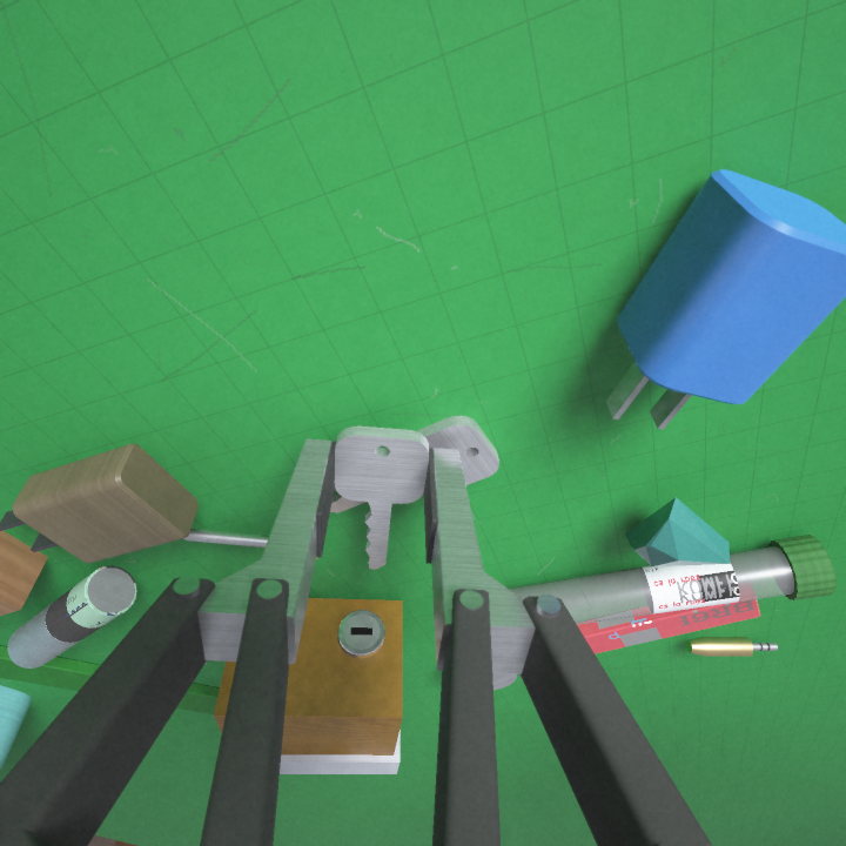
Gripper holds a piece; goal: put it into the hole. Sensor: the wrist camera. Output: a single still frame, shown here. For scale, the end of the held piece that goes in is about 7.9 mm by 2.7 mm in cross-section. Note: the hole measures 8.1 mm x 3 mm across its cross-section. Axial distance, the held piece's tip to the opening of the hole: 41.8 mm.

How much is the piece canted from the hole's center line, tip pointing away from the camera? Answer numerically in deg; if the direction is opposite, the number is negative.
-4
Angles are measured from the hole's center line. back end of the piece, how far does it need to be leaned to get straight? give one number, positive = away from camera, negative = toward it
-4°
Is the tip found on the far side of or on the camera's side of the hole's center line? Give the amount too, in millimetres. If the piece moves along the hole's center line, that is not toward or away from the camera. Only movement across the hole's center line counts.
Far side, 3.1 mm
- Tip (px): (373, 565)
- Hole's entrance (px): (361, 631)
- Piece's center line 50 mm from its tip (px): (382, 456)
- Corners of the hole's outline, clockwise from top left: (351, 627), (372, 627), (372, 635), (350, 634)
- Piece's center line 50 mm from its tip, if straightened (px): (381, 466)
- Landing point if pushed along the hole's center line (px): (368, 623)
